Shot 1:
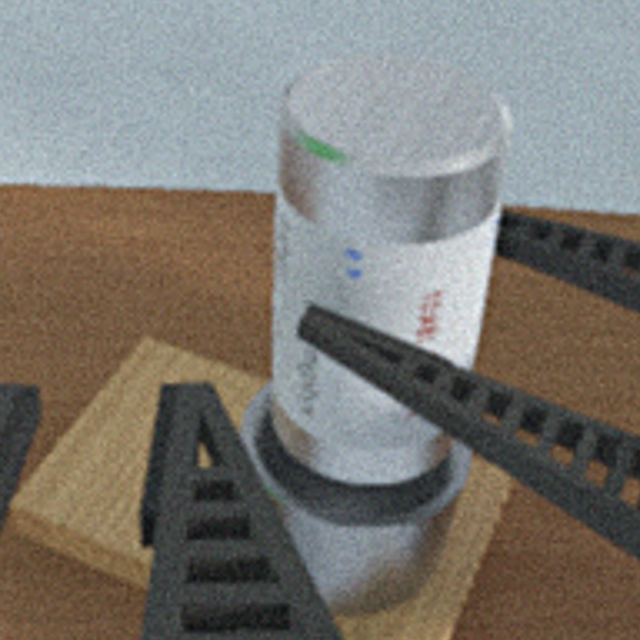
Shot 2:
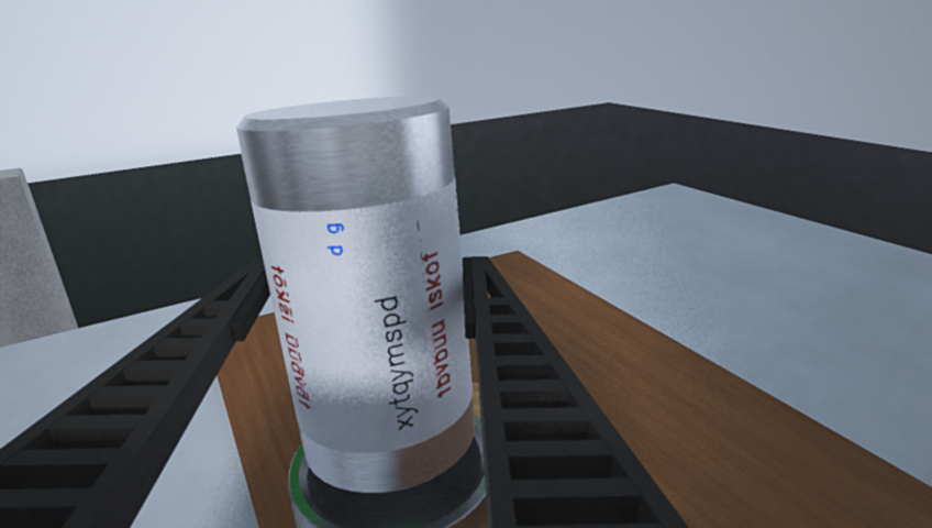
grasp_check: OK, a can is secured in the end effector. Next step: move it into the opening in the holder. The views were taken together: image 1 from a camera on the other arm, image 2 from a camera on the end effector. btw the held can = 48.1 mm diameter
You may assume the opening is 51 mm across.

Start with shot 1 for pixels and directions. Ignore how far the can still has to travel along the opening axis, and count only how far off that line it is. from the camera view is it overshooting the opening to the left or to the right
to the right
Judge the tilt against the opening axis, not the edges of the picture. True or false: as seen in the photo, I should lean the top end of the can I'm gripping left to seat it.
False
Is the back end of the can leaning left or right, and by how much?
Left, 4°
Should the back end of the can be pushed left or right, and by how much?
Right, 4°
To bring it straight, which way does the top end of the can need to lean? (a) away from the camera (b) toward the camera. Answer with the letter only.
a
